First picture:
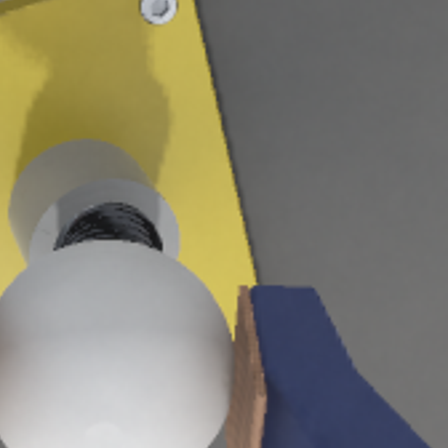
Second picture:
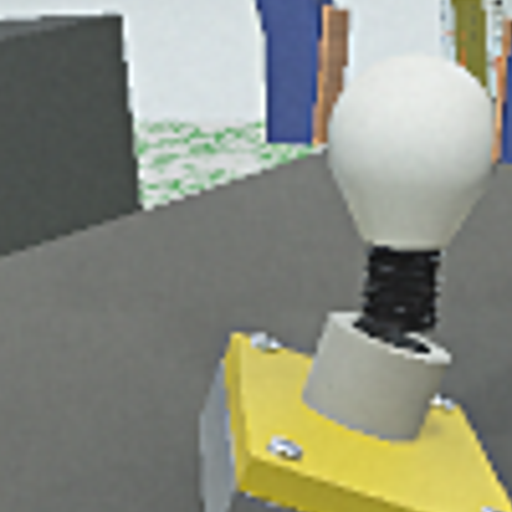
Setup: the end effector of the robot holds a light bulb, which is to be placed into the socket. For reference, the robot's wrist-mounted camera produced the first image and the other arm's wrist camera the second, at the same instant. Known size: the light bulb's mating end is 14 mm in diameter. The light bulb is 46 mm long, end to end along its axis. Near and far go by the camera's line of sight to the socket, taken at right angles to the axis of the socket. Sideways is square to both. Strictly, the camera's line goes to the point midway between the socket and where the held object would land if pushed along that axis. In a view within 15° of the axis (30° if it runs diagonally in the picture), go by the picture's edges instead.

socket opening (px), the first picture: (105, 251)
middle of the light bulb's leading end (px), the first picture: (112, 248)
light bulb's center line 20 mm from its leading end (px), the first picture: (109, 319)
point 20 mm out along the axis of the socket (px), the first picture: (146, 321)
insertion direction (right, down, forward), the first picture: [-0.30, -0.35, 0.89]
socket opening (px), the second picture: (390, 336)
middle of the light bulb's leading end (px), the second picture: (397, 325)
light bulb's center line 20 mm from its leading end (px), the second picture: (407, 208)
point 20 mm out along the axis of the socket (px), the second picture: (432, 226)
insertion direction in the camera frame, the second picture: [-0.33, 0.91, 0.23]
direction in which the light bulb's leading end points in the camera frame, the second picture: [-0.07, 0.98, 0.17]
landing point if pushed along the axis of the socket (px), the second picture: (393, 336)
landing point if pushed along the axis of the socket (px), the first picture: (108, 242)
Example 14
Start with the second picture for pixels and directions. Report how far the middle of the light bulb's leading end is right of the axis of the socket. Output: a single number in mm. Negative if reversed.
1
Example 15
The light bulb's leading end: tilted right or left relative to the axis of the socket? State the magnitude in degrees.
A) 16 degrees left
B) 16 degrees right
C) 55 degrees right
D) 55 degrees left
B
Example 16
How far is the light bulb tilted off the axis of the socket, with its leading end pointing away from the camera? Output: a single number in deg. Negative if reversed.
-2
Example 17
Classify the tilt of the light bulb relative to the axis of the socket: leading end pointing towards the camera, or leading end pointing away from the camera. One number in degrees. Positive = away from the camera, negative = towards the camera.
-2
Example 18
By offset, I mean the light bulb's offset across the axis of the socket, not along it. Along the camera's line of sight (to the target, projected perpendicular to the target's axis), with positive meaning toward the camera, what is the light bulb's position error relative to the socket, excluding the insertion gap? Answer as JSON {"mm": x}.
{"mm": -1}
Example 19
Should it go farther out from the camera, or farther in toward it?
Farther in toward the camera, 1 mm.
